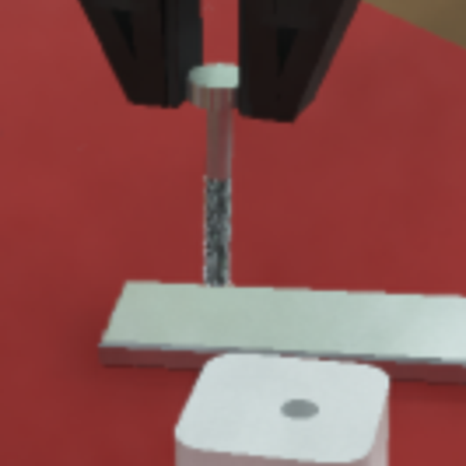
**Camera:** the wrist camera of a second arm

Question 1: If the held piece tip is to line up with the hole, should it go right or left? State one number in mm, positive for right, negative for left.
+9.4
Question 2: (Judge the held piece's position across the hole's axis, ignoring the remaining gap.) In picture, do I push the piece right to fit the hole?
Yes
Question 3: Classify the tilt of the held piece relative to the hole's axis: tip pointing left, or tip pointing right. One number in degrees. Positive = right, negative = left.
-2
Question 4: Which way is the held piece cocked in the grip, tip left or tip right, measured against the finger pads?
left
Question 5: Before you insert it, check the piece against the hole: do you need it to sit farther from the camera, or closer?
Closer
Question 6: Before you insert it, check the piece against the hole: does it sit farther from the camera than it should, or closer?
Farther
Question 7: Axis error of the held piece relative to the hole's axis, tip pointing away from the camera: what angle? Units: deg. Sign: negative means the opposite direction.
+2
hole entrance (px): (299, 409)
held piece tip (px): (216, 282)
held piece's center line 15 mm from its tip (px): (218, 162)
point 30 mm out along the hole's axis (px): (300, 169)
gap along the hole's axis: 14.6 mm
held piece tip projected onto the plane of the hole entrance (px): (218, 393)
